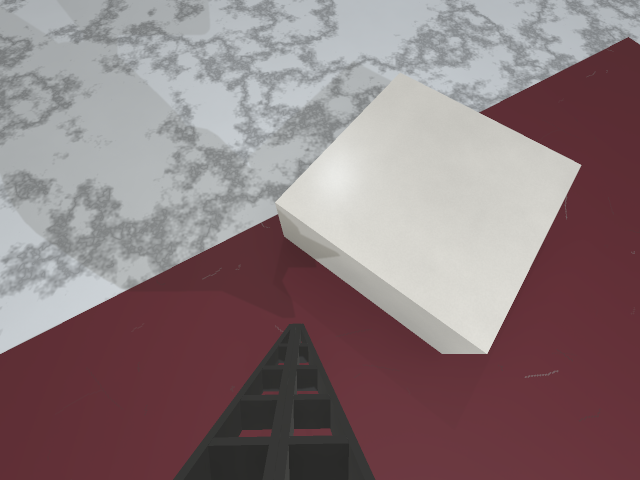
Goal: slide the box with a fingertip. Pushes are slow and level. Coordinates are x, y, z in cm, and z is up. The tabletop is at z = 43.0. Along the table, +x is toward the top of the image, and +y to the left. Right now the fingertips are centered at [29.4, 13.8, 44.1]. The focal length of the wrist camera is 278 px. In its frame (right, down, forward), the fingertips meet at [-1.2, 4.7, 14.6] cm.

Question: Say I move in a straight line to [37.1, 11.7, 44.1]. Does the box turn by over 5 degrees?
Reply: Yes.

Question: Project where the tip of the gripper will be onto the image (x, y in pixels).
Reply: [334, 200]
